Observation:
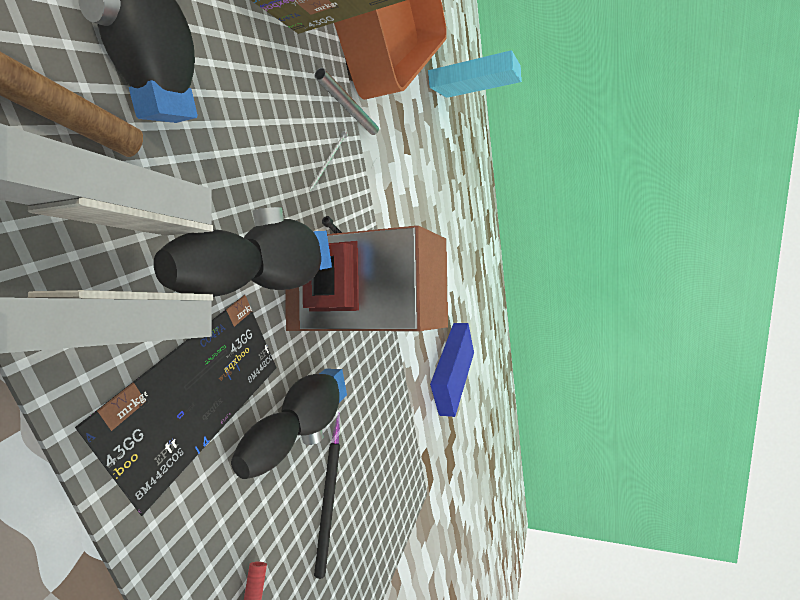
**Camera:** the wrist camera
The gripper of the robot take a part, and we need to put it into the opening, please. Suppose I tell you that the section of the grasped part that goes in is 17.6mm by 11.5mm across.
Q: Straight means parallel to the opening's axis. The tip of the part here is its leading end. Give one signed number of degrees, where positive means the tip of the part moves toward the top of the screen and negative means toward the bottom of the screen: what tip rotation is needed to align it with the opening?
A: -10
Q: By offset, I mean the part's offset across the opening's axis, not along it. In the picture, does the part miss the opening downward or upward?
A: It misses upward in the picture.
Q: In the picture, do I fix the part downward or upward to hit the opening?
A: Fix it downward in the picture.
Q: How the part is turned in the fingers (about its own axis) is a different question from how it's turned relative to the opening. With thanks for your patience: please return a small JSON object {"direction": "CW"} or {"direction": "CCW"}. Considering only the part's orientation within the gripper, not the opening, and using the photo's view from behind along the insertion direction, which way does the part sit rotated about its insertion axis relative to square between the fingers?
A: {"direction": "CCW"}
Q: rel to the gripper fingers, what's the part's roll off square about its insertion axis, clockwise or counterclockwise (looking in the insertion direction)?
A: counterclockwise
